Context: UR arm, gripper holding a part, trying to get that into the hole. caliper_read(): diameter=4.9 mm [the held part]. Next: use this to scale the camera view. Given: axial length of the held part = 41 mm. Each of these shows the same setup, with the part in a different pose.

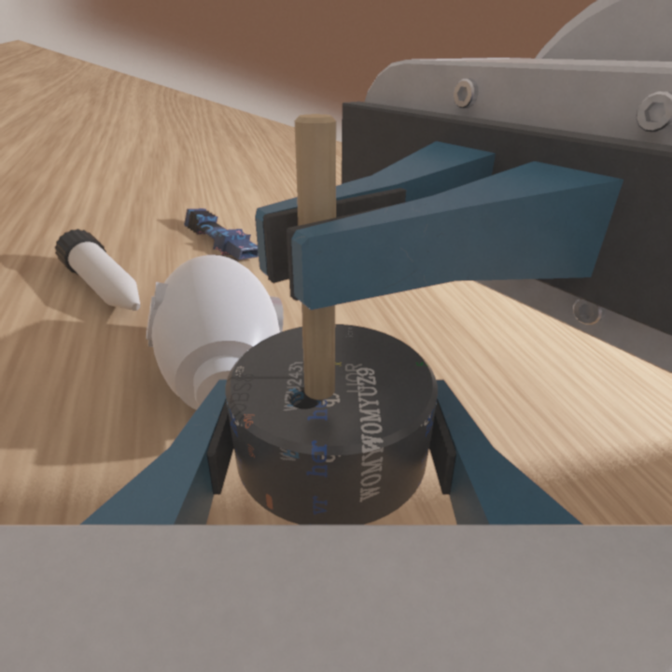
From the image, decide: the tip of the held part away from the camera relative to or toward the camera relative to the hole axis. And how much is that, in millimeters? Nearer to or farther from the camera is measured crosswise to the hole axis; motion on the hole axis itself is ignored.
toward, 2.9 mm

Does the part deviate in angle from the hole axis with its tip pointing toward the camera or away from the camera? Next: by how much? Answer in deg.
0°

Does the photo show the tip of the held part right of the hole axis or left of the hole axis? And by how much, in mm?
right, 2.4 mm

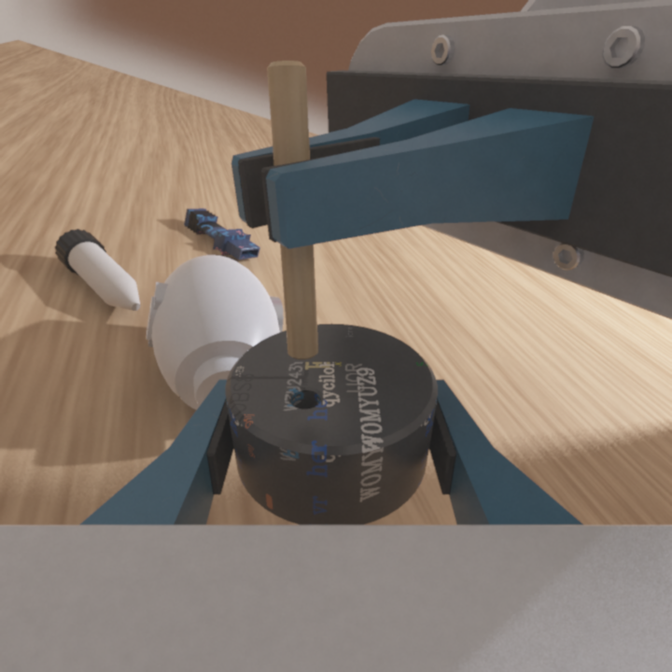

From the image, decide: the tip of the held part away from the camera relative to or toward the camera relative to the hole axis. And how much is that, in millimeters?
0.0 mm

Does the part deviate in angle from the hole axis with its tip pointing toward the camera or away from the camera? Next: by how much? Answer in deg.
toward, 8°

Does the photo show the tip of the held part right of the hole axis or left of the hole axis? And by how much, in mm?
left, 0.1 mm
